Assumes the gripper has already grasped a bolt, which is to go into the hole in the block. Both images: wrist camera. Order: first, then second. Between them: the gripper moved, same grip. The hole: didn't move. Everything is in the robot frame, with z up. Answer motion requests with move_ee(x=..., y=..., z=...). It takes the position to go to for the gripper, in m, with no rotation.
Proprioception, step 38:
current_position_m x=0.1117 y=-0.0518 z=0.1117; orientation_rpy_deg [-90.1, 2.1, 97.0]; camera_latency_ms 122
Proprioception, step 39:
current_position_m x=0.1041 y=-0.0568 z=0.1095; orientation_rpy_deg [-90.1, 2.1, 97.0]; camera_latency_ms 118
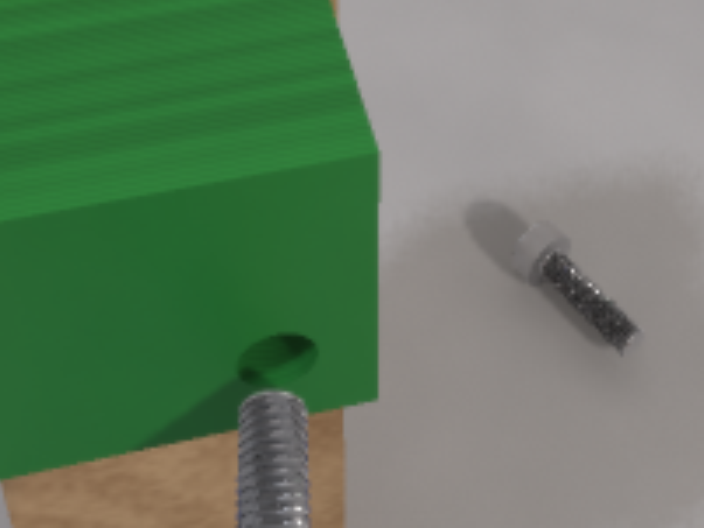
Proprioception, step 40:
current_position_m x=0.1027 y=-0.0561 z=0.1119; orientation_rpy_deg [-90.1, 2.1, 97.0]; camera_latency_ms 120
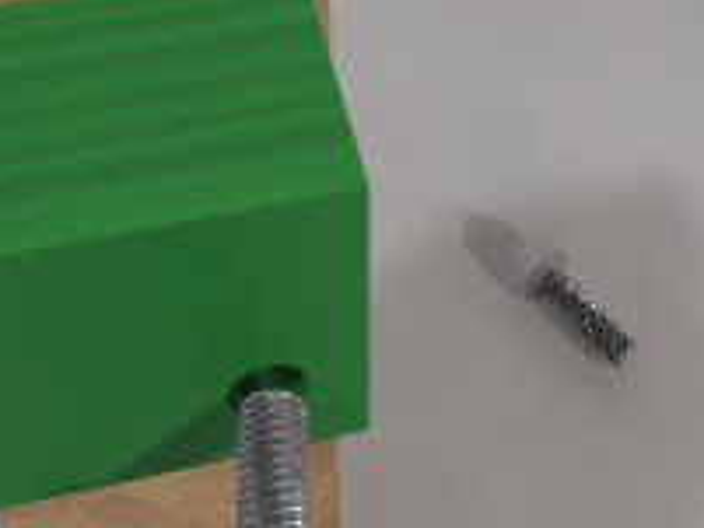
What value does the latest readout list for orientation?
[-90.1, 2.1, 97.0]
